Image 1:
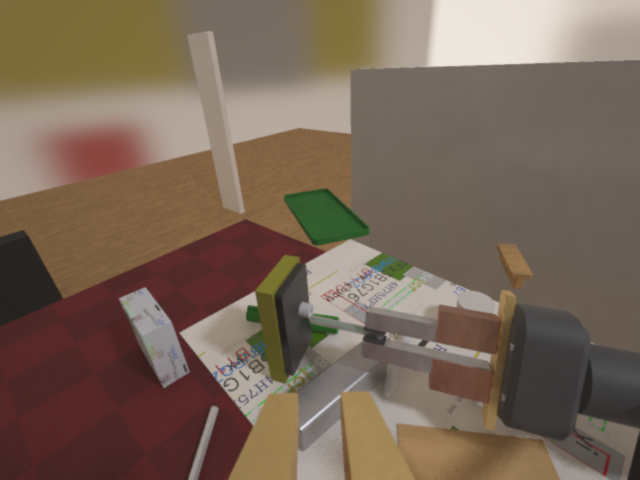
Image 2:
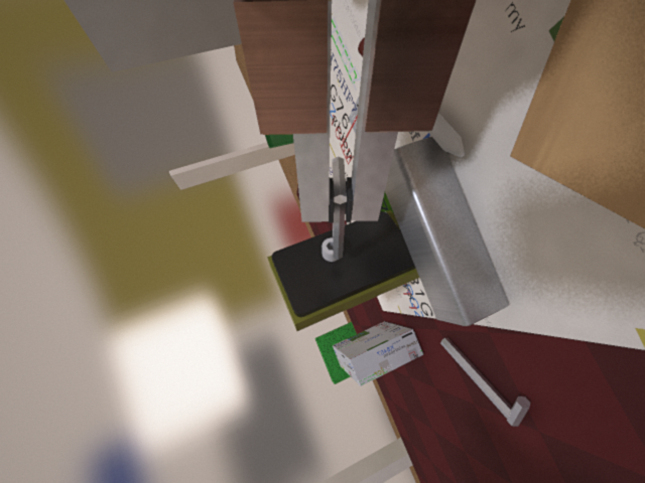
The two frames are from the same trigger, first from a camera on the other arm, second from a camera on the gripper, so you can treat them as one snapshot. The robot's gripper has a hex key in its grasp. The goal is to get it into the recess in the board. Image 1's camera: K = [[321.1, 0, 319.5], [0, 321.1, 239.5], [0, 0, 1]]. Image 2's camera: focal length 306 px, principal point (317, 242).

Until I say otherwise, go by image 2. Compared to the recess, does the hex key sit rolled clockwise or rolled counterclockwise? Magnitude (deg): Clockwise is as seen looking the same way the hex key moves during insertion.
Unclear from this view: somewhere between 31 degrees clockwise and 3 degrees clockwise. I'd look again from closer, or from another side.
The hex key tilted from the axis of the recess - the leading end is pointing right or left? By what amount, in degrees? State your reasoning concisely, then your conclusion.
Leading end at (337, 255)
50 mm back along its center line: (339, 206)
If it were straight, that would be at (341, 201)
The difference has a component of 1.6 px left
At about 2.05 px/mm, that's 1.6 / 2.05 = 0.8 mm
Its back end leans asin(0.8 / 50) = 1° that way, so its leading end points right
Answer: Right, 1 degree
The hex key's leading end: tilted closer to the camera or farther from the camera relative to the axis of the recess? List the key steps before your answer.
If it were straight, the hex key would be seen about 32° from end-on
It's seen about 29° from end-on
Its back end leans 32 - 29 = 3° closer to the camera, so its leading end points farther from the camera
Answer: Farther
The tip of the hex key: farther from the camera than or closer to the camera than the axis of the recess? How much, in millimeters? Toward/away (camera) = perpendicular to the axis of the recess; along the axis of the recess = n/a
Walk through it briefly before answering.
Image 2: leading end at (337, 255), recess at (331, 246)
Image 1: leading end at (310, 318), recess at (311, 311)
Let g be the gap along the axis, d the offset away from image 2's camera, and s the offset to the right in image 2
s ≈ 4.0 mm
In image 2 it looks -5.6 mm out along the axis: 0.55 g + 0.83 d - 0.02 s = -5.6
In image 1 it looks 0.6 mm out along the axis: 0.95 g + 0.29 d + 0.08 s = 0.6
Solving: g = 2.9 mm, d = -8.6 mm
Answer: Closer, 8.6 mm
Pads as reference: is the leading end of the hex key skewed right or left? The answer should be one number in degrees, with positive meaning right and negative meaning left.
1
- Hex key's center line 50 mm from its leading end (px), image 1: (369, 331)
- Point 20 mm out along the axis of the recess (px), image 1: (333, 315)
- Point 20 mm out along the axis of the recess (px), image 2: (332, 227)
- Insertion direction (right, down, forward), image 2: [0.02, 0.56, 0.83]
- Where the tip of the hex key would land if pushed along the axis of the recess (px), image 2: (337, 257)
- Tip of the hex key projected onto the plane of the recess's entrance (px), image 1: (307, 318)
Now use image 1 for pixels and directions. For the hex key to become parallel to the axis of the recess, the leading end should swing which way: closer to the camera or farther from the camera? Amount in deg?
Closer, 3 degrees
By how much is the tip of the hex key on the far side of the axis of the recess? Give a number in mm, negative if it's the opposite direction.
-7.1
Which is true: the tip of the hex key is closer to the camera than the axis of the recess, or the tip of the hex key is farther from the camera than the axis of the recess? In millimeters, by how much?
Closer, 7.1 mm
